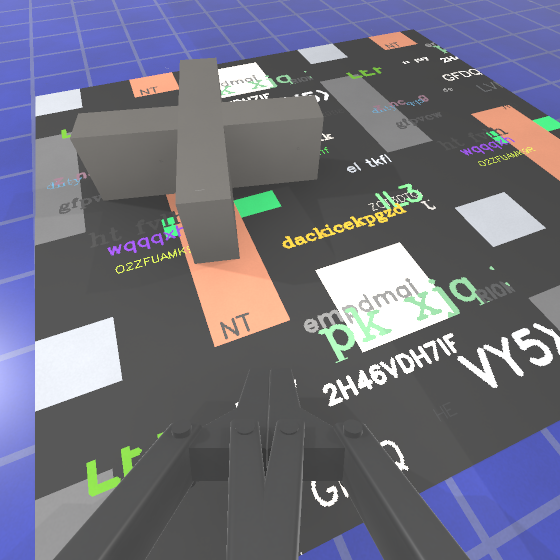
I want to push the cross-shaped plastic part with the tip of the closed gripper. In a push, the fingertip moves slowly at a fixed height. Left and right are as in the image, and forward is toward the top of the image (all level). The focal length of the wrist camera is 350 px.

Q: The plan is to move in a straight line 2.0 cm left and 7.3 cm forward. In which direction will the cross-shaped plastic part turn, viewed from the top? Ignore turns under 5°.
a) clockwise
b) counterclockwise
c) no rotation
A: c

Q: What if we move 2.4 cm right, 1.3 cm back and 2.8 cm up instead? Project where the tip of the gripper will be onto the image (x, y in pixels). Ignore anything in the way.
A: (369, 396)

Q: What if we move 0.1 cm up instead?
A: (270, 380)

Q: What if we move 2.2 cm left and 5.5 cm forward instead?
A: (218, 251)

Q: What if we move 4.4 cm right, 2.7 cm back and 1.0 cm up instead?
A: (443, 474)
